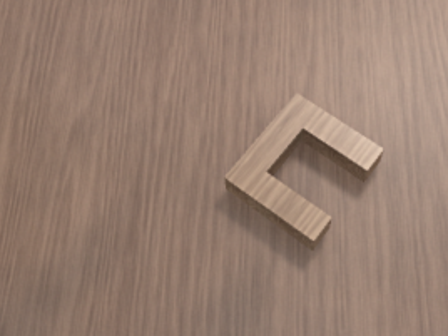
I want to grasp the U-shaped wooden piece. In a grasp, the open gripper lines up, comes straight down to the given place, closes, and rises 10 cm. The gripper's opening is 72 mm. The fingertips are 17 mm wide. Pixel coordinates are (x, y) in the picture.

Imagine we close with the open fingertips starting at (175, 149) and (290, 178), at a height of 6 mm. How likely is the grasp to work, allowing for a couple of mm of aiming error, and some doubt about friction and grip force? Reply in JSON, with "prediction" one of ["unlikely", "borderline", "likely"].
{"prediction": "likely"}
